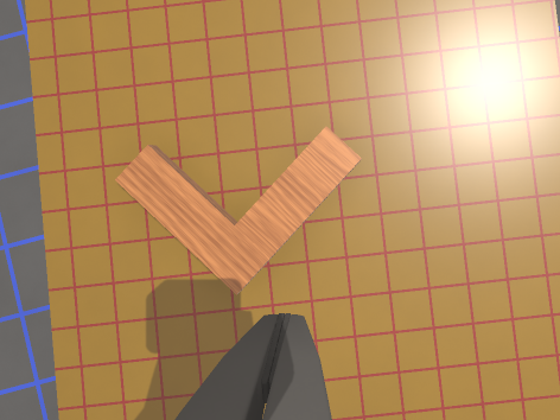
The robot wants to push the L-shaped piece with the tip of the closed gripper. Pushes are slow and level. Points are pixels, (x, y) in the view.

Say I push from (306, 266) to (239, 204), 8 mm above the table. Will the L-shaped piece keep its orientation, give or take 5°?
Yes.
